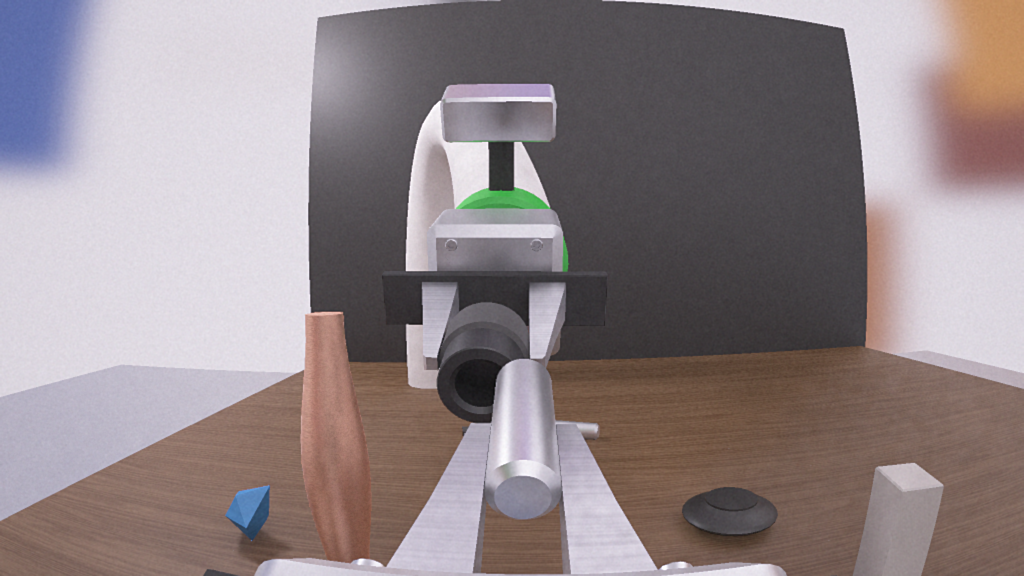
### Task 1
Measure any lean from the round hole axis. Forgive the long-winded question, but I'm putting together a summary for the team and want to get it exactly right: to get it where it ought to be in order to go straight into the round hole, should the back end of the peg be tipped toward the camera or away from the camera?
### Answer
Away
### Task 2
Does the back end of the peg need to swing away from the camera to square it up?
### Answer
Yes
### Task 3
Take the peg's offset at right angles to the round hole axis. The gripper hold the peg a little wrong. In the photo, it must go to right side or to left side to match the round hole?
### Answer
Left side
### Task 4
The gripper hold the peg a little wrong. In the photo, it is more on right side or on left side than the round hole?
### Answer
Right side
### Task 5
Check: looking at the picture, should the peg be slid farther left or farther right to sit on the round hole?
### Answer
Farther left
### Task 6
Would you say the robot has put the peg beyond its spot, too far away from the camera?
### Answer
No
